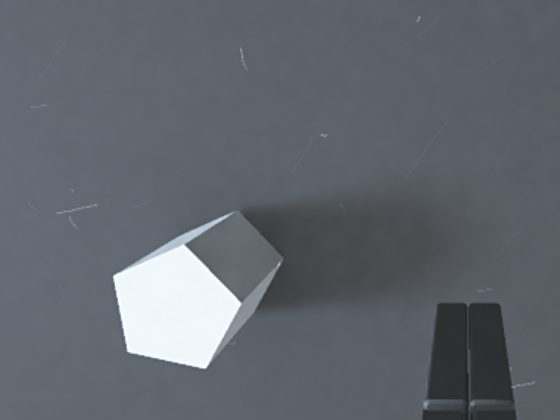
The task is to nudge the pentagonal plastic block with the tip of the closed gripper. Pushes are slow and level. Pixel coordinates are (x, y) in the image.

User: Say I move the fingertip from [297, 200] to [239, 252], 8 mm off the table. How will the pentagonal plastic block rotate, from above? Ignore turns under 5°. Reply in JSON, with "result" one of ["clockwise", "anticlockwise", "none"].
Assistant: {"result": "none"}
